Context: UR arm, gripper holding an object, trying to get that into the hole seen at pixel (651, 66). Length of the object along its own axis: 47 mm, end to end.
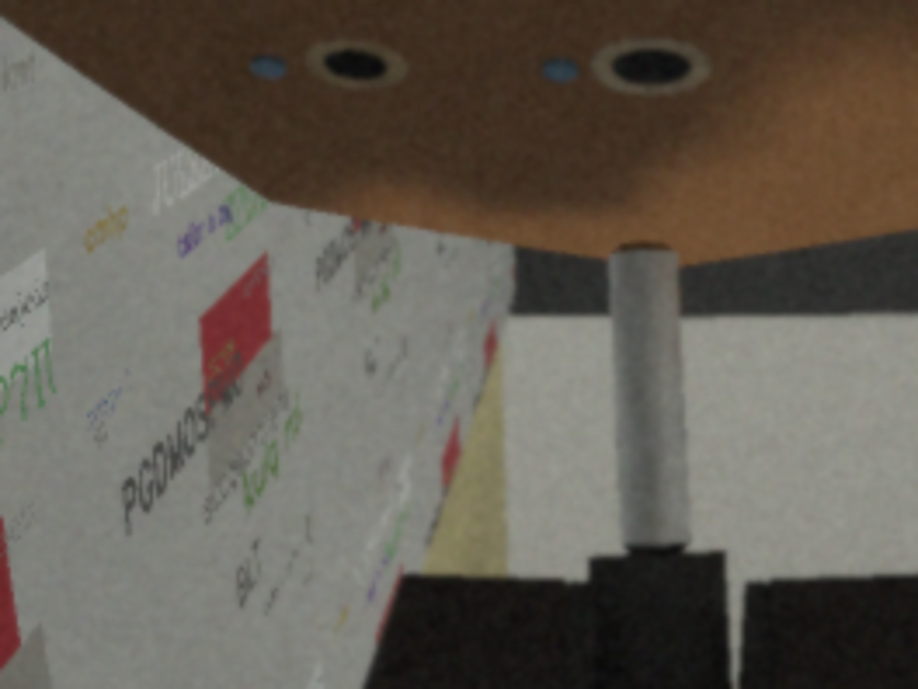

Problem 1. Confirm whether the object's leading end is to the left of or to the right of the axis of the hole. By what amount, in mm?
Left, 0.4 mm
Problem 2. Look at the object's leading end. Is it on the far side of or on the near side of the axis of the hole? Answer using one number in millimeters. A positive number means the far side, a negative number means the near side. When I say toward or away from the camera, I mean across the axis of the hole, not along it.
9.0
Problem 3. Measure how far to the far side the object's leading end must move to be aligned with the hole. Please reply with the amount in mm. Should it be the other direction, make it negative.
-9.0
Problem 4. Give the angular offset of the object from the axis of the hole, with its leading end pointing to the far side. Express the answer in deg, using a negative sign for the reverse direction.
-11
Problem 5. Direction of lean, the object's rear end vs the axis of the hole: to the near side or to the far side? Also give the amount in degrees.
Far side, 11°
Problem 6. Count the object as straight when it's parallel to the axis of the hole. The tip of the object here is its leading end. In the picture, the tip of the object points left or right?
left
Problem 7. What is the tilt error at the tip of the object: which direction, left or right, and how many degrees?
Left, 3°
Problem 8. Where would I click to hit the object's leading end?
x=642, y=245
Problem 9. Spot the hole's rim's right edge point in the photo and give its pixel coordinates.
x=691, y=67
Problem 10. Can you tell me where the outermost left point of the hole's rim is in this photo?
x=610, y=66
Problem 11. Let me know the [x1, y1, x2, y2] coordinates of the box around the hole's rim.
[611, 47, 691, 85]
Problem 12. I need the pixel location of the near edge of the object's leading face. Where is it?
x=642, y=241
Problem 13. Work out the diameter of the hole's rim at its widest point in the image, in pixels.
80 px
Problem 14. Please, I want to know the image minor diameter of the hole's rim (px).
38 px
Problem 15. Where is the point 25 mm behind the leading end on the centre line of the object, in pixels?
x=662, y=674
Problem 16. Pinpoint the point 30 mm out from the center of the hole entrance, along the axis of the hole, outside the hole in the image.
x=648, y=615
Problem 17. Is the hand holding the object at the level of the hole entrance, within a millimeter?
No
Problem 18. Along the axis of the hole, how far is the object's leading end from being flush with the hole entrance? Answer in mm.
7.1 mm
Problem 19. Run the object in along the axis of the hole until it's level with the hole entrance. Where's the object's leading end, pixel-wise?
x=643, y=136
